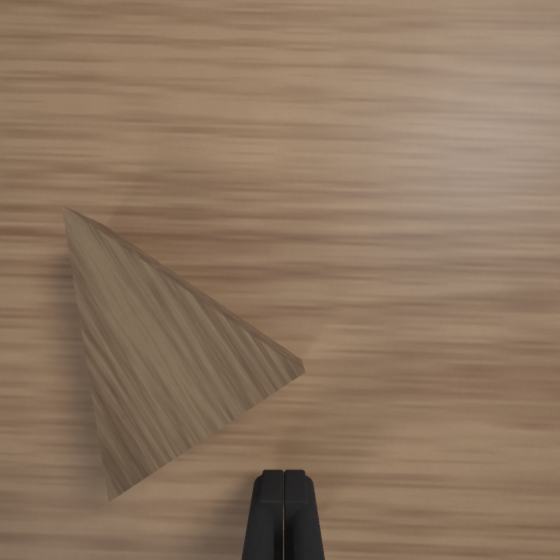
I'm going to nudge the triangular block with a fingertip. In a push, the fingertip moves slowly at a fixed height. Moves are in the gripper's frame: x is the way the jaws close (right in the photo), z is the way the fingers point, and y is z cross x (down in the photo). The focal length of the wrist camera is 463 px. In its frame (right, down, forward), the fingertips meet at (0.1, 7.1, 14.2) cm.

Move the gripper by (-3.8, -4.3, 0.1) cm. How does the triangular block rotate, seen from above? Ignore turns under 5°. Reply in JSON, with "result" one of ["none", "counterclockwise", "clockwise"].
{"result": "clockwise"}

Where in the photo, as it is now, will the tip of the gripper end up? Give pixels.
(162, 369)
